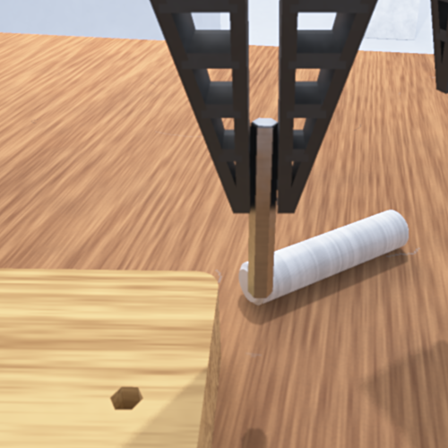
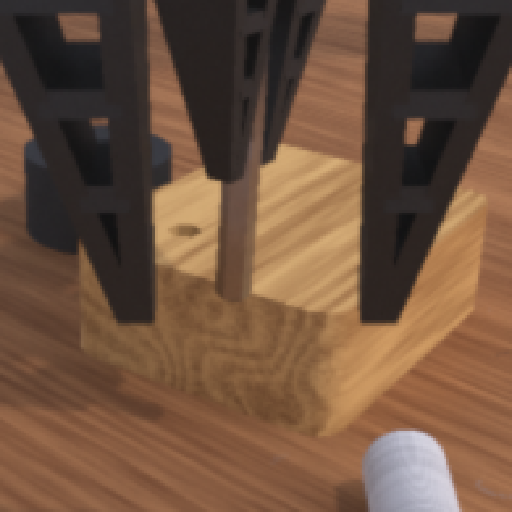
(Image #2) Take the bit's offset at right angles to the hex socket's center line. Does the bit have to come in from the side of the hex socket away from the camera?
No

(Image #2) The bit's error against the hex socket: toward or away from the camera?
Toward

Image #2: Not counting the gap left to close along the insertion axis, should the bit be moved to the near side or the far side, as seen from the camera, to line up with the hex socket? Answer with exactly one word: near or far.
far

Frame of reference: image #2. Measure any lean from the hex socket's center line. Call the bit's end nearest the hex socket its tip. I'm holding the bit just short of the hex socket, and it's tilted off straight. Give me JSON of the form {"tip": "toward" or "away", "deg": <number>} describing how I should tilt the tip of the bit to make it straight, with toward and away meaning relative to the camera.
{"tip": "toward", "deg": 2}

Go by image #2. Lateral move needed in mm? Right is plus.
-9.1 mm

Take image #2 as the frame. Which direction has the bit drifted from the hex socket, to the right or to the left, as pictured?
It has drifted to the right.

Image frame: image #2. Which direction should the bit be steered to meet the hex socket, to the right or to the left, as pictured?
It should be steered to the left.
